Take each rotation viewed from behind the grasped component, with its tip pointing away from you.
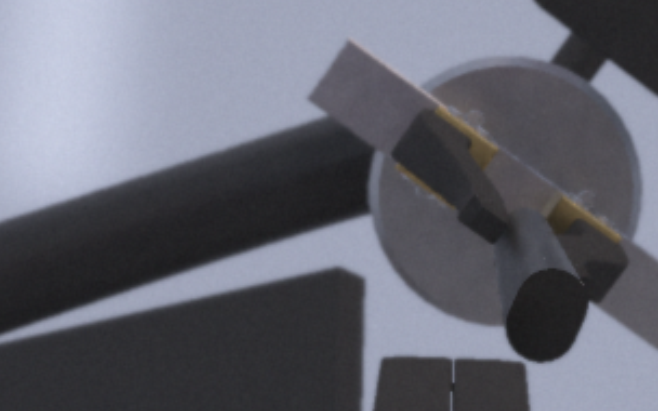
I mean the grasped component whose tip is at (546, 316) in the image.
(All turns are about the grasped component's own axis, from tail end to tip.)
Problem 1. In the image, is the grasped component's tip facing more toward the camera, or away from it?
Toward
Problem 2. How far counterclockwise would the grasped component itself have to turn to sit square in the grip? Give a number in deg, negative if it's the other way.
+13
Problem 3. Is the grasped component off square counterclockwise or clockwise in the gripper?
Clockwise
